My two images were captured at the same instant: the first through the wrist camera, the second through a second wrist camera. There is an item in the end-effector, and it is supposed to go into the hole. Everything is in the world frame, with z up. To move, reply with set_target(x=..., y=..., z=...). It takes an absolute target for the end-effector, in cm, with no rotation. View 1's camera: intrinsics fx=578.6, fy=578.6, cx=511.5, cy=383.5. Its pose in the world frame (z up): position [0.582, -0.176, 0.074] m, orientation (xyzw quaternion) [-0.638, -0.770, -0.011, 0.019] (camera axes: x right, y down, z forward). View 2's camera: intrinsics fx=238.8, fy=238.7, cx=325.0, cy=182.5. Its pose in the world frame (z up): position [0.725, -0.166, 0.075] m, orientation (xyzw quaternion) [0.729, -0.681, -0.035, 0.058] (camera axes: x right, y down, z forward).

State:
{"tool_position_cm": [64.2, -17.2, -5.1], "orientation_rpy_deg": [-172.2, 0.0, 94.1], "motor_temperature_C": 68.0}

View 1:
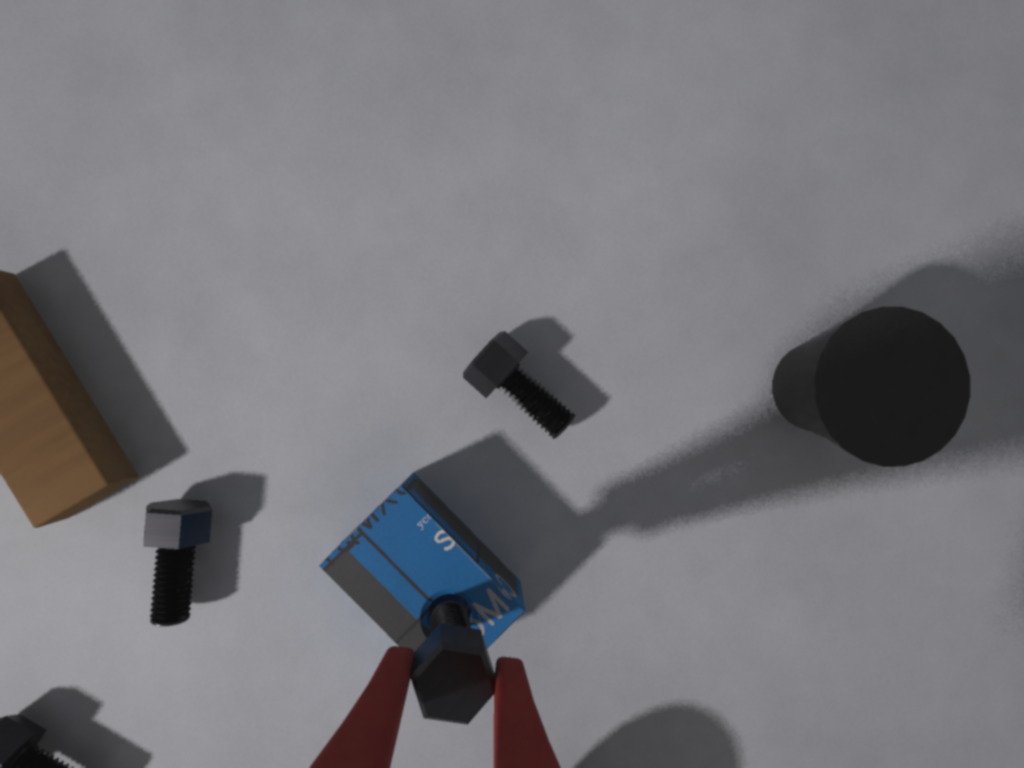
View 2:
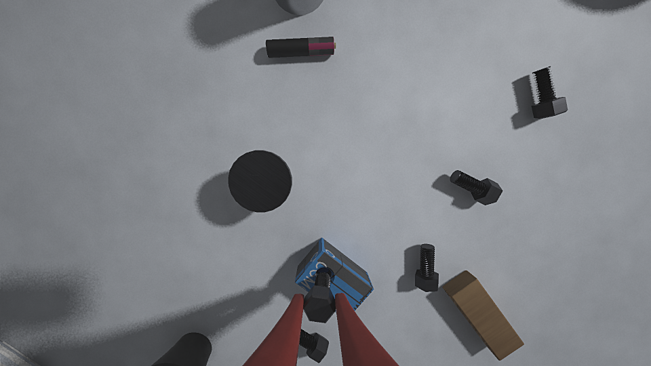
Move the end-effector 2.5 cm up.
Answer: set_target(x=64.2, y=-17.2, z=-2.6)

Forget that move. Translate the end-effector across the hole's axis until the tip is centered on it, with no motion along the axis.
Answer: set_target(x=64.3, y=-17.2, z=-5.1)
